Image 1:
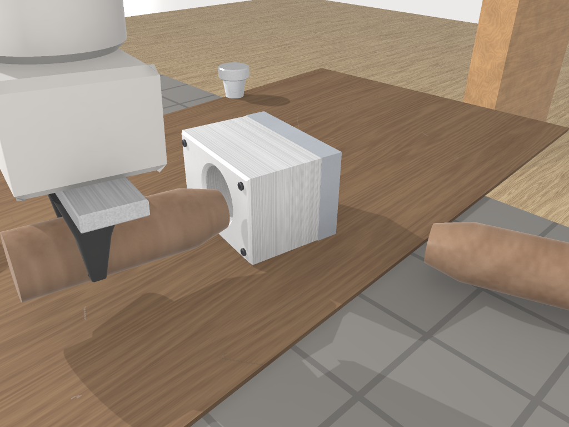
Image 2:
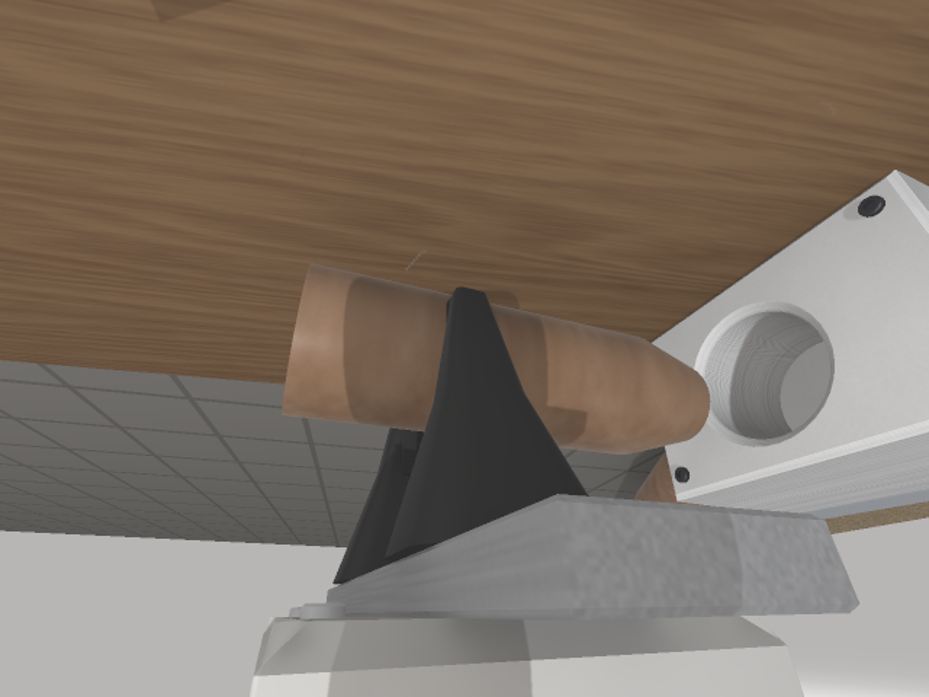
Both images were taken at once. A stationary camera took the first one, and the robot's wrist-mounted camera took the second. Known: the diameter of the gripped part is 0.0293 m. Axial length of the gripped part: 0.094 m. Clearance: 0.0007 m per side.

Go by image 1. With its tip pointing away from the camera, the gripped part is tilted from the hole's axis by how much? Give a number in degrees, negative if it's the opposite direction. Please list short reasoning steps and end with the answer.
Tip at (219, 209)
50 mm back along its center line: (119, 237)
If it were straight, that would be at (119, 240)
The difference has a component of 0.5 px toward the camera
At about 0.48 px/mm, that's 0.5 / 0.48 = 1.0 mm
Its rear end leans asin(1.0 / 50) = 1° that way, so its tip points away from the camera
So: 1

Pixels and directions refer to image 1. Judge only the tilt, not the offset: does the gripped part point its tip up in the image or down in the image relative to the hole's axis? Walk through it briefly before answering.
Tip at (219, 209)
50 mm back along its center line: (119, 237)
If it were straight, that would be at (119, 240)
The difference has a component of 3.4 px up in the image
At about 2.27 px/mm, that's 3.4 / 2.27 = 1.5 mm
Its rear end leans asin(1.5 / 50) = 2° that way, so its tip points down in the image
So: Down

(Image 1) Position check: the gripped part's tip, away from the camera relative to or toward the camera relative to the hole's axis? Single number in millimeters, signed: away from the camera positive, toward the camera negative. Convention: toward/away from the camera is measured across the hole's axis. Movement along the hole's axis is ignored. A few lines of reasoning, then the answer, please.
Image 1: tip at (219, 209), hole at (216, 195)
Image 2: tip at (677, 403), hole at (752, 372)
Let g be the gap along the axis, d the offset away from image 1's camera, and s the offset downward in image 1
s ≈ 7.2 mm
In image 1 it looks 0.5 mm out along the axis: 0.92 g + 0.39 d - 0.01 s = 0.5
In image 2 it looks 12.6 mm across the axis (down is positive): -0.95 d - 0.31 s = 12.6
Solving: g = 7.2 mm, d = -15.6 mm
So: -15.6
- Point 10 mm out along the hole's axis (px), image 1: (199, 200)
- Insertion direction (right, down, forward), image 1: [0.83, -0.28, 0.48]
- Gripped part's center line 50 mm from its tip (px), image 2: (503, 373)
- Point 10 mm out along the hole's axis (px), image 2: (720, 364)
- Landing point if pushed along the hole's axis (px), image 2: (698, 408)
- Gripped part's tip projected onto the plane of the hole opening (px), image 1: (232, 205)

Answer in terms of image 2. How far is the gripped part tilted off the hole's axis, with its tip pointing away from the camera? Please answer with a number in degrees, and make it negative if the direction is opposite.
1
